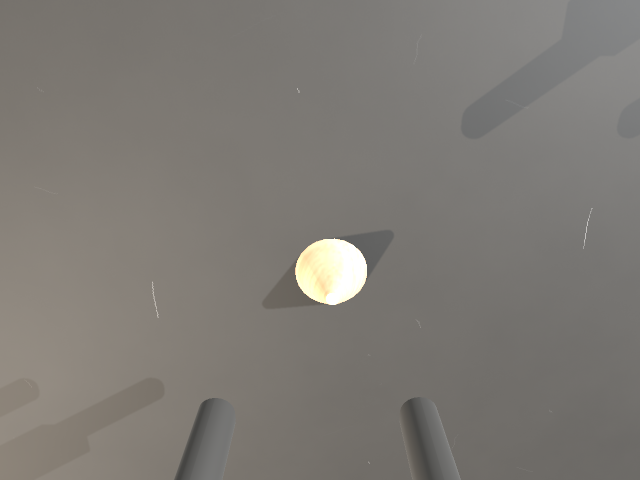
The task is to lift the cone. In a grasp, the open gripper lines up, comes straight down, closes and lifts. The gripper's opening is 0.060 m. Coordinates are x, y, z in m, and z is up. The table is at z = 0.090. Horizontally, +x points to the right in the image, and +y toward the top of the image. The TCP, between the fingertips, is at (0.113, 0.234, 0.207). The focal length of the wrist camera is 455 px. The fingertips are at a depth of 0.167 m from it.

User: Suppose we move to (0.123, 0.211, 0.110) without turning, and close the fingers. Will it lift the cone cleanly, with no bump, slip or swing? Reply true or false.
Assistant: false

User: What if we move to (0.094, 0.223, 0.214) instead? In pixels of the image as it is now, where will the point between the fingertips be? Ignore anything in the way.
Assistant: (264, 451)
